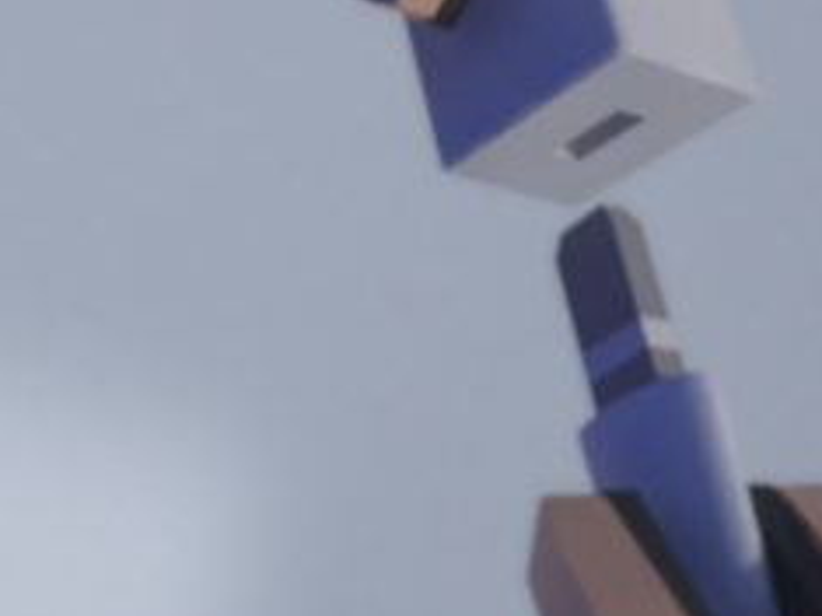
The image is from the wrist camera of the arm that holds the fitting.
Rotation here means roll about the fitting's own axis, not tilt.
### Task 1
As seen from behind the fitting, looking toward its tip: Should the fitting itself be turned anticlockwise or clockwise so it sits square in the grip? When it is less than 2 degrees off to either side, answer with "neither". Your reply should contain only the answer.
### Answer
anticlockwise
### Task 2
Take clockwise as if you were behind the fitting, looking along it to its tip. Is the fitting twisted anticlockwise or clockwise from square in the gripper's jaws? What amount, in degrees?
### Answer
clockwise, 21 degrees
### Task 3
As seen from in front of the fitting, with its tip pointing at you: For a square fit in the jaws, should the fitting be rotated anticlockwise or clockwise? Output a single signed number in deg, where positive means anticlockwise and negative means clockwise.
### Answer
-21
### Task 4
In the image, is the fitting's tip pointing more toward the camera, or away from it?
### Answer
away
